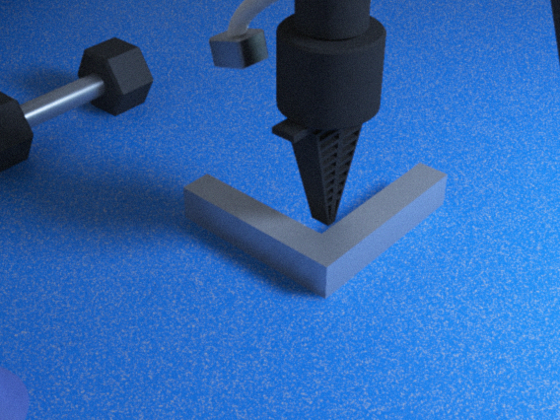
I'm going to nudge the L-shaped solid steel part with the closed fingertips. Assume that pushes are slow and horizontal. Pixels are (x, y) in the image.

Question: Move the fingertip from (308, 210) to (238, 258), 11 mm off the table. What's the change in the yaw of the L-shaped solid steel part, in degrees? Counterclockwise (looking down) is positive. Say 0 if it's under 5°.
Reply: 11
